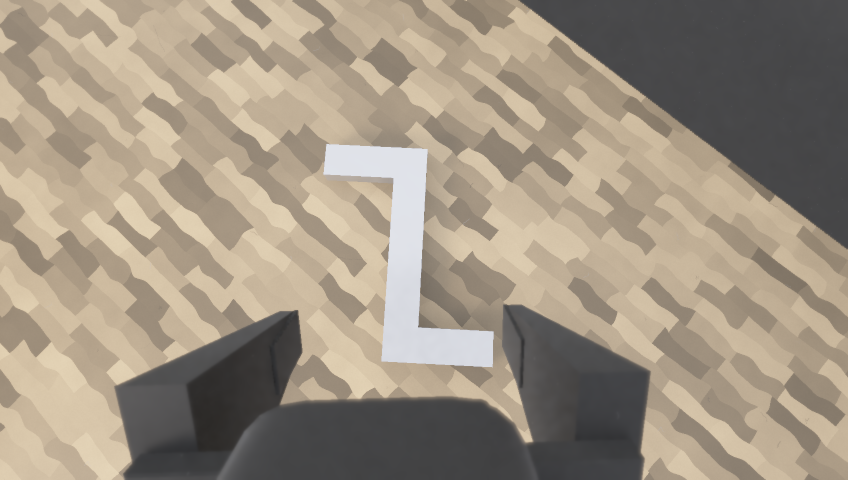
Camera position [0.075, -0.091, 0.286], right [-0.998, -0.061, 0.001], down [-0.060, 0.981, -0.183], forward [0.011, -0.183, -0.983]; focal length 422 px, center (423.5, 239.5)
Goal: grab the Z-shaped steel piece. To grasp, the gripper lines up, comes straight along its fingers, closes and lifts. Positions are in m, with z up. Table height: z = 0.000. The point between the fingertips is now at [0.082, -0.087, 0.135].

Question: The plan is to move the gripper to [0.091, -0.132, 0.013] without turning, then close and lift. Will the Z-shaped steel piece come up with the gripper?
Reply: Yes.

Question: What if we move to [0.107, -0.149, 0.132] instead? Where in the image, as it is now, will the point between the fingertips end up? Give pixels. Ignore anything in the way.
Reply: [349, 159]

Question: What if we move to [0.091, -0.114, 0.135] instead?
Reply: [382, 250]
